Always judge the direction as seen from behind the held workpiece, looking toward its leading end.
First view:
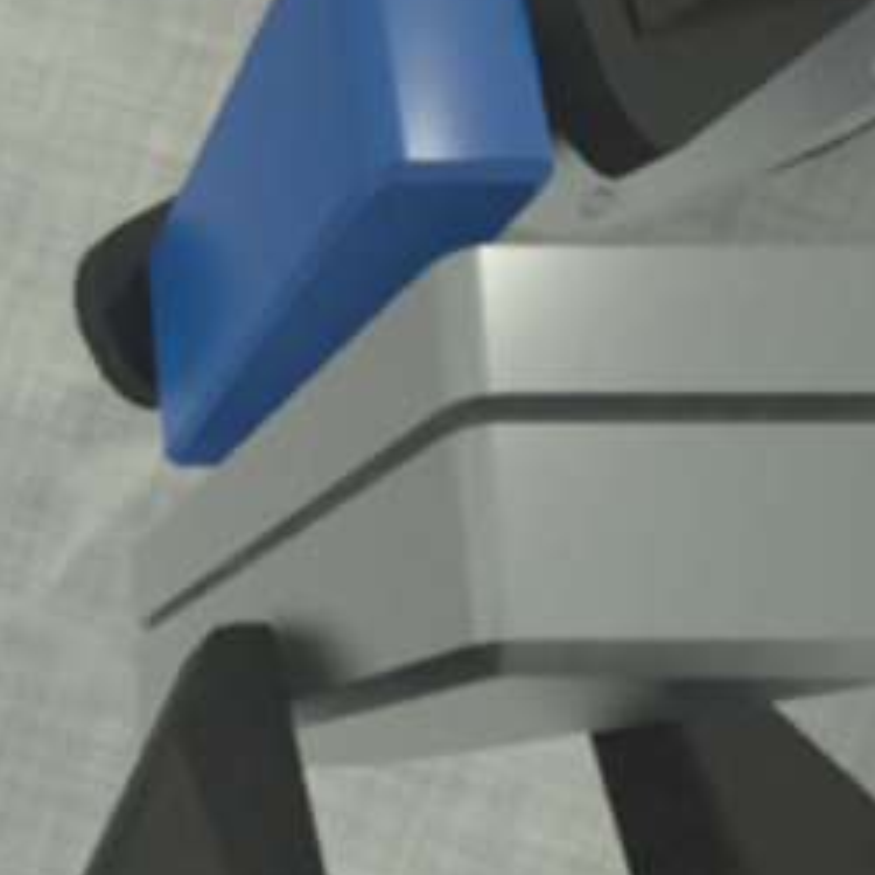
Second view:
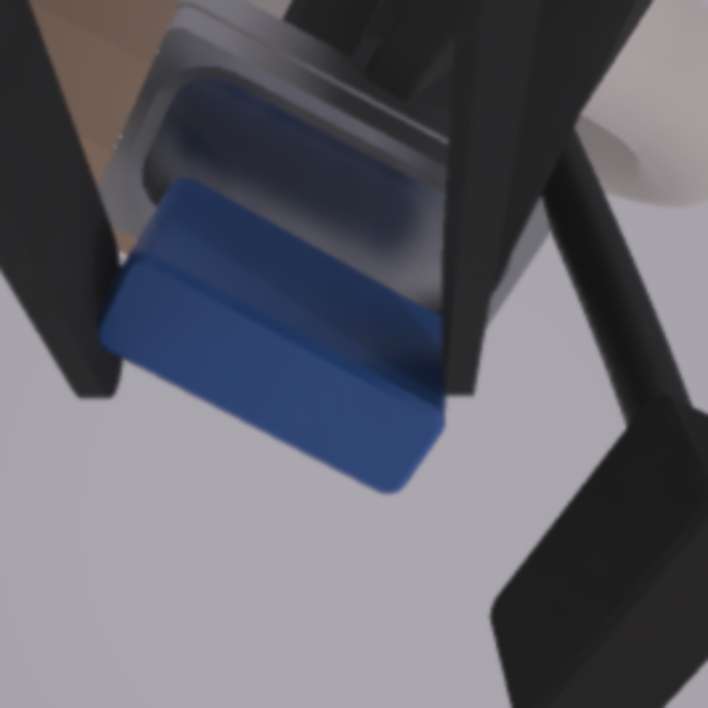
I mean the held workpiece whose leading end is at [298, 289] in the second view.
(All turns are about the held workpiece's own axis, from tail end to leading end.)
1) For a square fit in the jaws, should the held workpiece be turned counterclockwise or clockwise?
Counterclockwise
